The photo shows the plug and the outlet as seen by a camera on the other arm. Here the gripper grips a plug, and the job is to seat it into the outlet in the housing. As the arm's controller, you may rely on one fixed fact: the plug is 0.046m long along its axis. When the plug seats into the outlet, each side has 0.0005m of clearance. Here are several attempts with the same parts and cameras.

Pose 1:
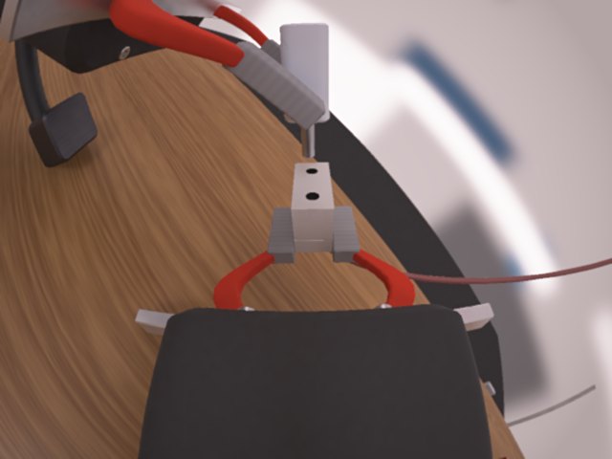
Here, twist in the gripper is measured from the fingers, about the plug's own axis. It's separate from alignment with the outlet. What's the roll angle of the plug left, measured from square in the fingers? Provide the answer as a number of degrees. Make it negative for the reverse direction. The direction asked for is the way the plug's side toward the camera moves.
0.0

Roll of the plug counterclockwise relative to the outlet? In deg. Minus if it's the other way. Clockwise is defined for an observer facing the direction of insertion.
0.0

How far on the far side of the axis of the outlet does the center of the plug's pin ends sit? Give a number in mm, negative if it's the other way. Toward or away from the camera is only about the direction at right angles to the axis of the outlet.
3.6

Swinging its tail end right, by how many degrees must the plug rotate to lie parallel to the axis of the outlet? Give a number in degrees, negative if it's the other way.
-0.3

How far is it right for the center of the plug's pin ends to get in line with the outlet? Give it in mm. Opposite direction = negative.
1.2

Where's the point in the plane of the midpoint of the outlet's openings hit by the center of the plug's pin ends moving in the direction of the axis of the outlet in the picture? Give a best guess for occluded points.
(309, 178)

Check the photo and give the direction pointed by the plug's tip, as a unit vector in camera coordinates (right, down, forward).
[0.03, 0.74, 0.67]

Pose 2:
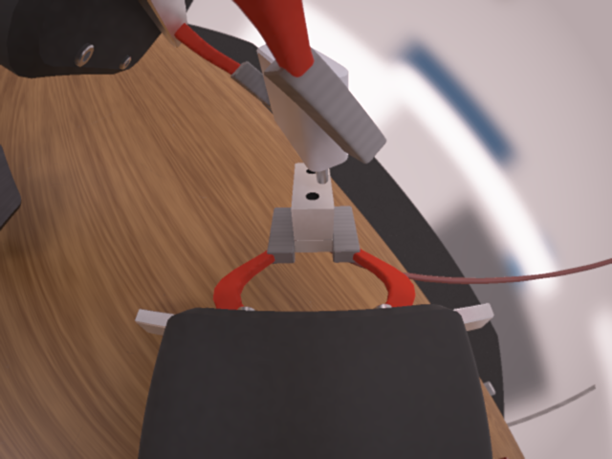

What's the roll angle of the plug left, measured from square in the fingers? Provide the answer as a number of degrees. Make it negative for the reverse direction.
3.0

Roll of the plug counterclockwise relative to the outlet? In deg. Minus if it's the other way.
24.3

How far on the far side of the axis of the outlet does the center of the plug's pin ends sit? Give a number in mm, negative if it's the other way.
0.1

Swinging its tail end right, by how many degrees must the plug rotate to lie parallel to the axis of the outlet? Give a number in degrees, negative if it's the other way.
4.2

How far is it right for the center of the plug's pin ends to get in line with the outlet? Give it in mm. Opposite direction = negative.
0.1

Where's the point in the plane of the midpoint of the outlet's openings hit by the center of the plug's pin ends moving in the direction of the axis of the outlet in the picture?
(311, 182)

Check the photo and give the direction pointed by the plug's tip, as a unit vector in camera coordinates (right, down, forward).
[0.11, 0.46, 0.88]

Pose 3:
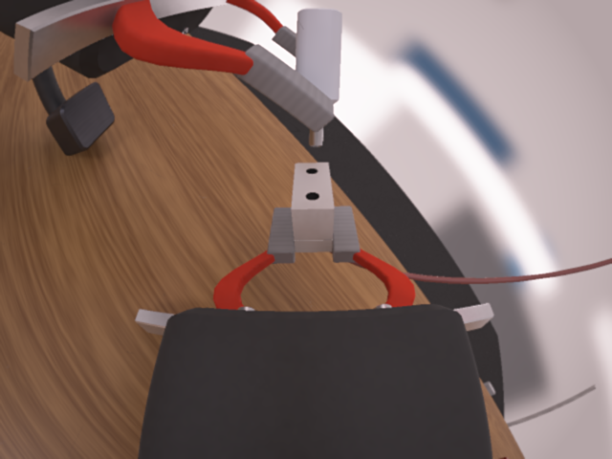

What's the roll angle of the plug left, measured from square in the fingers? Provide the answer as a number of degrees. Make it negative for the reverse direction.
0.9

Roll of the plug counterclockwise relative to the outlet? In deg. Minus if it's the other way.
-3.9

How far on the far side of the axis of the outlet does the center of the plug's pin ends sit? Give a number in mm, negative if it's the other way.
0.3

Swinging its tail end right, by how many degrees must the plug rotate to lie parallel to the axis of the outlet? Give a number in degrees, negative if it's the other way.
-3.1

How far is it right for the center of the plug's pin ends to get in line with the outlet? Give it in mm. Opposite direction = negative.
-2.0

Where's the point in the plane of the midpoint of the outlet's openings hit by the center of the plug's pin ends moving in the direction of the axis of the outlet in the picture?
(317, 182)

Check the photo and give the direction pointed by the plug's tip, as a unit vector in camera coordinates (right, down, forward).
[-0.03, 0.88, 0.47]

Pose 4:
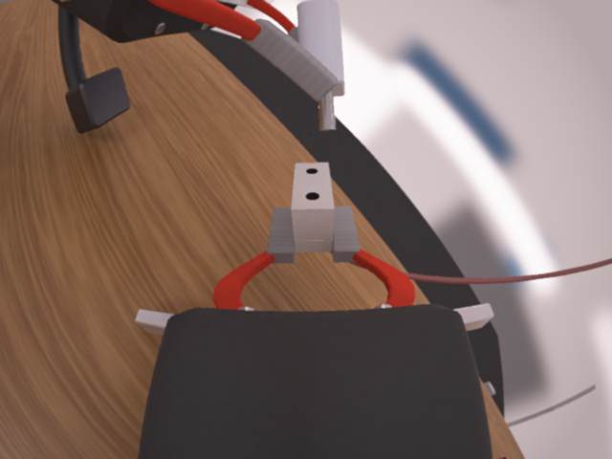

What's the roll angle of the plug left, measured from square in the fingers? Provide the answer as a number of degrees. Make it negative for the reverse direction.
-0.8

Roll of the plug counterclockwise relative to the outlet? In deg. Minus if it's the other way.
-8.1

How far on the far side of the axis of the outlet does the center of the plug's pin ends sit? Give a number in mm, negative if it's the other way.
2.8

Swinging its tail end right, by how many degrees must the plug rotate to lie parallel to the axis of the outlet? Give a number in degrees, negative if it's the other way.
2.0

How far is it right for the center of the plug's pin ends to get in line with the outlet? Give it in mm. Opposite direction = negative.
-6.4

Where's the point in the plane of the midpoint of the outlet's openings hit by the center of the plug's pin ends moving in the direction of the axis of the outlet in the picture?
(327, 179)

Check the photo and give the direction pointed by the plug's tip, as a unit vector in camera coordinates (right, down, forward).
[0.05, 0.92, 0.39]

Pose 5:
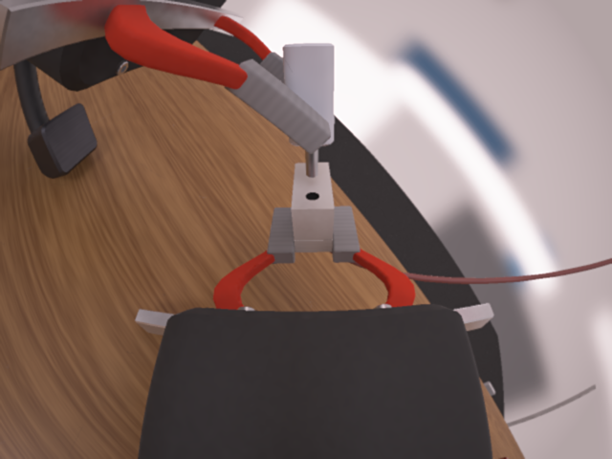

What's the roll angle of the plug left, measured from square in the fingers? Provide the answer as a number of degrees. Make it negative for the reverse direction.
0.0

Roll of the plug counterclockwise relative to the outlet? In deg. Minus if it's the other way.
0.0

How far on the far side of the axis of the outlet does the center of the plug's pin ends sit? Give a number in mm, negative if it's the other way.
0.0

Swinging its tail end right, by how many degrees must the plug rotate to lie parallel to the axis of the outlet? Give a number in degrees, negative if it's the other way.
0.0

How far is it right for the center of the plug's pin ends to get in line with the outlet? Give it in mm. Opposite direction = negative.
0.0

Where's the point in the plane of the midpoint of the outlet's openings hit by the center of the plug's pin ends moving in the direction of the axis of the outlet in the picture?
(312, 182)

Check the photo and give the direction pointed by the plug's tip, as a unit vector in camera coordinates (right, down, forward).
[0.03, 0.72, 0.70]

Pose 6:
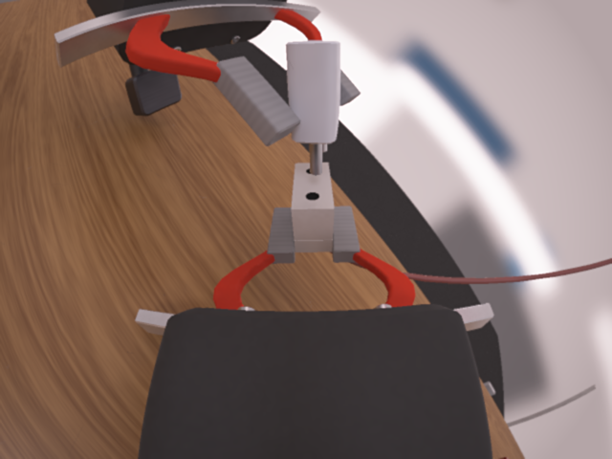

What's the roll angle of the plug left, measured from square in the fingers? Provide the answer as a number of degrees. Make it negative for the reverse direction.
-23.5

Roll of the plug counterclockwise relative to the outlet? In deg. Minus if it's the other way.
-8.8

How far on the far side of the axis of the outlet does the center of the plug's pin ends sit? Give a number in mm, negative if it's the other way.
0.2

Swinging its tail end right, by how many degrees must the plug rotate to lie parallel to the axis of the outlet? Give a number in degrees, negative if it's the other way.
0.0

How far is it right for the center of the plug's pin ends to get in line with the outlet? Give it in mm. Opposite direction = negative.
-2.9

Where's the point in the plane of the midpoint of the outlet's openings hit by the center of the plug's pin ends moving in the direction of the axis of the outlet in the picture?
(319, 182)

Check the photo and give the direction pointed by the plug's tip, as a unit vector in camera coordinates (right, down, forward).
[0.03, 0.72, 0.70]

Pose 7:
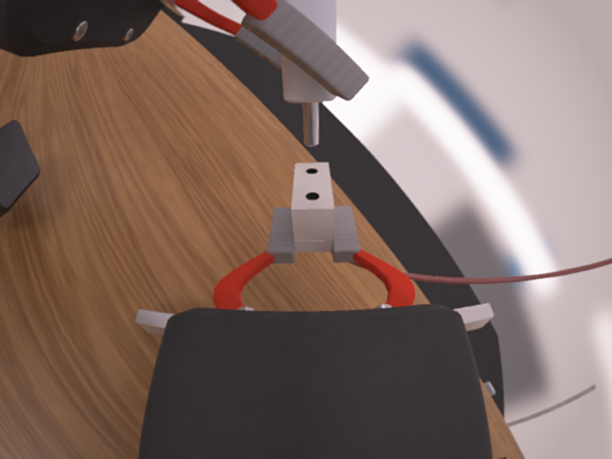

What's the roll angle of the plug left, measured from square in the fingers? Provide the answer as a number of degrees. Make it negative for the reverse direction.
17.0

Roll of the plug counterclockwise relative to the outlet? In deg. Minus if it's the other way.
0.4

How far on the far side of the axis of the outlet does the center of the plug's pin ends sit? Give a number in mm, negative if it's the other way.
-5.7

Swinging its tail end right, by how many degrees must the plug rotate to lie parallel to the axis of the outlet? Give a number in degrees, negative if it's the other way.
0.0

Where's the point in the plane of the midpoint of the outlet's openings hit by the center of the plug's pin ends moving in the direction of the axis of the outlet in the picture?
(312, 190)

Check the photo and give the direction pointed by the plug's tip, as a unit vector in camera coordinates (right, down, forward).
[0.03, 0.74, 0.68]

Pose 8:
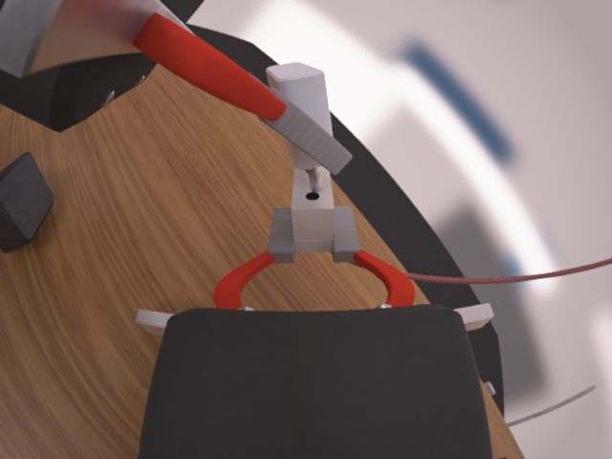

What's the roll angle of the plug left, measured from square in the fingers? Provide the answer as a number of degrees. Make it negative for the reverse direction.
6.0

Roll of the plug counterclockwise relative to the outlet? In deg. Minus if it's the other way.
14.6

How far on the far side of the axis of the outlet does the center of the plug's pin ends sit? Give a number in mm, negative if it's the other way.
2.4

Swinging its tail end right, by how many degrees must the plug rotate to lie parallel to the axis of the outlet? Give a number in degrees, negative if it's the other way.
6.8

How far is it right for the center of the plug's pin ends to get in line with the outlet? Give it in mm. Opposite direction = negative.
0.7

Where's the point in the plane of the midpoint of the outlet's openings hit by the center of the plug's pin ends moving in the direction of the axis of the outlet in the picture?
(310, 179)

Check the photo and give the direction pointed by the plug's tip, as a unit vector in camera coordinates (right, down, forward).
[0.15, 0.68, 0.72]
